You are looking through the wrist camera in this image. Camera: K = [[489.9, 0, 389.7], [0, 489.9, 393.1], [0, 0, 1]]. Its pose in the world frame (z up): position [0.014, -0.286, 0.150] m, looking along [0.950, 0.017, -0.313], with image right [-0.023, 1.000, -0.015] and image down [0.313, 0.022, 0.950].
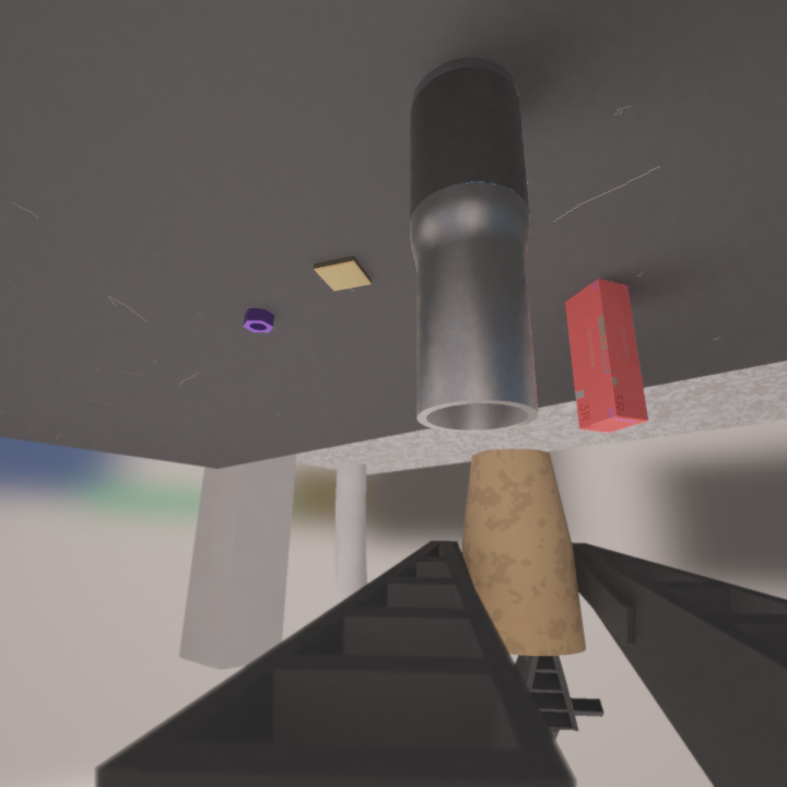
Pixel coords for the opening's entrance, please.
(476, 418)

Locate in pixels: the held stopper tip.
(510, 456)

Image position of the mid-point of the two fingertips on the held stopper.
(508, 555)

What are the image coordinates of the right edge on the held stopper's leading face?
(549, 455)

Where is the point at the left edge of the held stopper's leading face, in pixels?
(471, 457)

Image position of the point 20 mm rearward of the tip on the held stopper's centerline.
(515, 537)

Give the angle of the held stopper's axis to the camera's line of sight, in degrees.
79.1

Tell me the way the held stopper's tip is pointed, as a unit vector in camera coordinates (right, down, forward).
[0.02, -0.95, 0.31]

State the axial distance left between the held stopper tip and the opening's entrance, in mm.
10.0

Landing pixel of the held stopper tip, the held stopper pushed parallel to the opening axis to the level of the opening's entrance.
(507, 418)

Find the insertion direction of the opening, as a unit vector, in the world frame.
[0.00, 0.00, -1.00]

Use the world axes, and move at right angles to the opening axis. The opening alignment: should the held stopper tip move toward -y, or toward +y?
-y

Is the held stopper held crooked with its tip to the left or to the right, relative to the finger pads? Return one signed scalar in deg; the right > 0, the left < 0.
0.0

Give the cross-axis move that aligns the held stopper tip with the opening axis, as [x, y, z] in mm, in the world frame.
[-0.1, -8.3, 0.0]

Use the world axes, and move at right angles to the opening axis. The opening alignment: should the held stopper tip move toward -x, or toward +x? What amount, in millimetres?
0.1 mm -x
